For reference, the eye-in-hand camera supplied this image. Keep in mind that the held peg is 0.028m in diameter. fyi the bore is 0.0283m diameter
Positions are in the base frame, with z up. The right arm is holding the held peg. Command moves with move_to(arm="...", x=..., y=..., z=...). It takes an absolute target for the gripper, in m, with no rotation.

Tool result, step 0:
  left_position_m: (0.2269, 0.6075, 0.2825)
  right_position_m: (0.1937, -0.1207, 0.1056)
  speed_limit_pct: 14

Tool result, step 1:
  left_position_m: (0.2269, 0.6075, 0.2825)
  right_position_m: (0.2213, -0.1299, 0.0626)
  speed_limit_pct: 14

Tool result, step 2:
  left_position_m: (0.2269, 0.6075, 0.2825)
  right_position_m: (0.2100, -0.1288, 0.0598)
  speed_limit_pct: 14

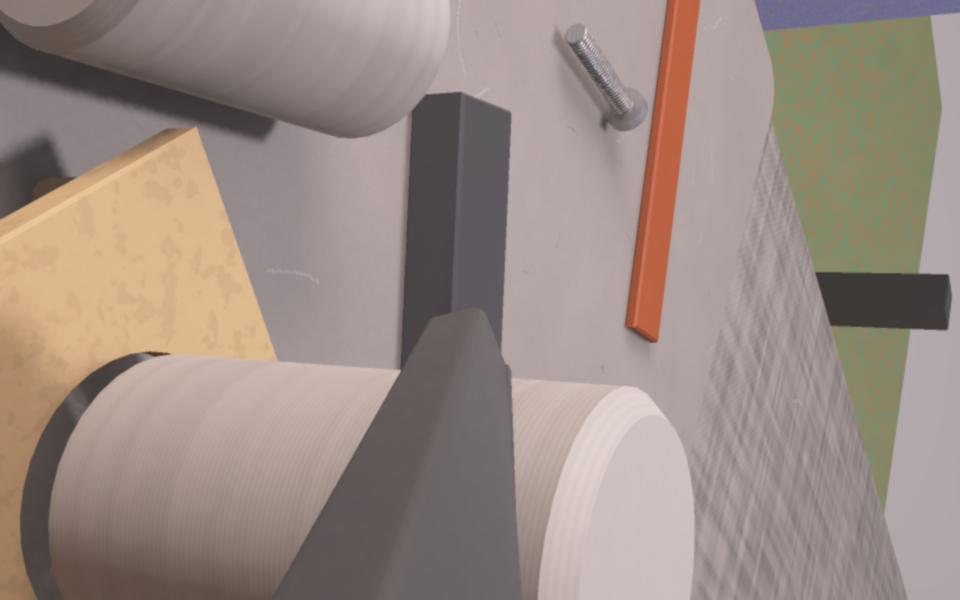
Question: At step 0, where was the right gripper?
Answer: (0.1937, -0.1207, 0.1056)

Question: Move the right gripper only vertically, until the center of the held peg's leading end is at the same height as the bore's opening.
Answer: move_to(arm="right", x=0.2100, y=-0.1288, z=0.0585)

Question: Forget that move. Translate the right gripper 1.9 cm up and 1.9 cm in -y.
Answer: move_to(arm="right", x=0.2100, y=-0.1478, z=0.0788)
